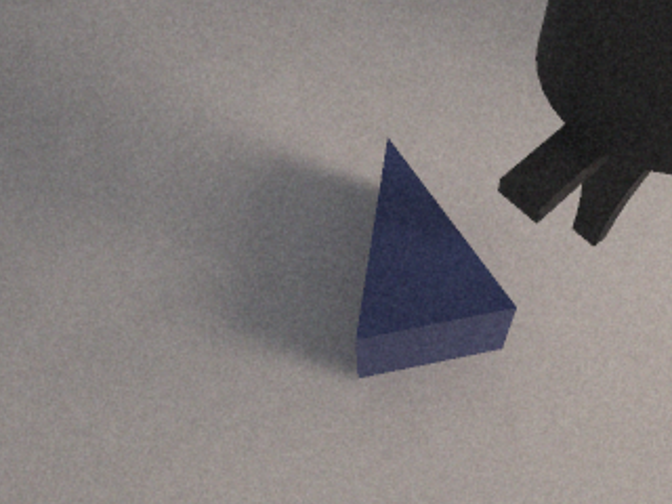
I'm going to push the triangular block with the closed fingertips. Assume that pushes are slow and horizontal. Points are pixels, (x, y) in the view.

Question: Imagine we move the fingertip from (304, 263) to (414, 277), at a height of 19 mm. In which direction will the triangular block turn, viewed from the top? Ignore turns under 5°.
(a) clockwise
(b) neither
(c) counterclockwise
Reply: b
